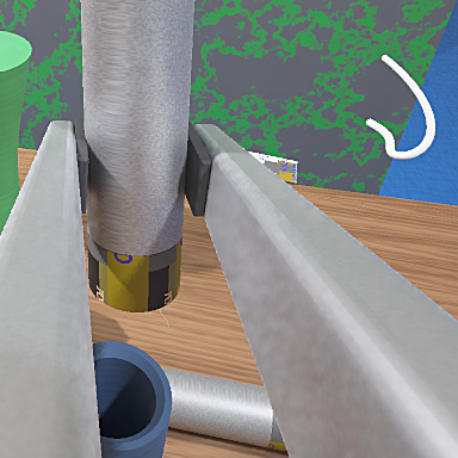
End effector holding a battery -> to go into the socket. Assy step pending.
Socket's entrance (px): (114, 391)
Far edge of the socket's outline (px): (117, 353)
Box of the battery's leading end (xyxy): [88, 254, 179, 313]
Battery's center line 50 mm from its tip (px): (136, 77)
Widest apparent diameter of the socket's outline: 87 px
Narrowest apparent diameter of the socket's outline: 79 px
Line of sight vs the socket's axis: 32°
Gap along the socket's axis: 33 mm
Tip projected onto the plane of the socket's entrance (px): (125, 367)

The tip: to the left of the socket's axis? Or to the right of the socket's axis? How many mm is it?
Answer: Right, 2 mm

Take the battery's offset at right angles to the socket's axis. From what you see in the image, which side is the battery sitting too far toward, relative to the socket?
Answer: The right

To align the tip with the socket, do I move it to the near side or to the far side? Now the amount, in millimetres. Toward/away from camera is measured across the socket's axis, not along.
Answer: Near side, 7 mm

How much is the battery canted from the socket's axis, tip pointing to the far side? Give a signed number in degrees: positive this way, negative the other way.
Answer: -9

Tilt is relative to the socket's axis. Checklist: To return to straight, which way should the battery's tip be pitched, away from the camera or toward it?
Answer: The tip should be pitched 9° away from the camera.

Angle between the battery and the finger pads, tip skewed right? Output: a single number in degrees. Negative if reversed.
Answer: +4
